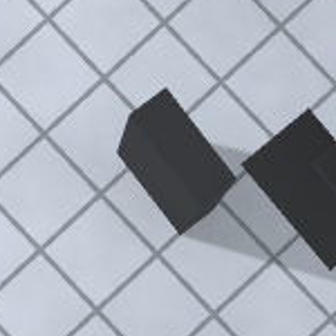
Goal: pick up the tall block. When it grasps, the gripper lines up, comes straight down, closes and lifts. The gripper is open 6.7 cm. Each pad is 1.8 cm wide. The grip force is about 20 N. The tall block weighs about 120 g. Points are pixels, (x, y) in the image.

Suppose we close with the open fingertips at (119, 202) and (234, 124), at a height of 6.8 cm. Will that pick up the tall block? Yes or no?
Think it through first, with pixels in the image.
Way in: clear.
The fingers overlap it by 4.9 cm from their tips.
Width at the pads: 2.2 cm
Once gripped, the pads press on it head-on.
Weight: about 120 g
Center of mass: (173, 165), 0.1 cm horizontally from the middle of where it's gripped
The pads can hold that.
Answer: Yes
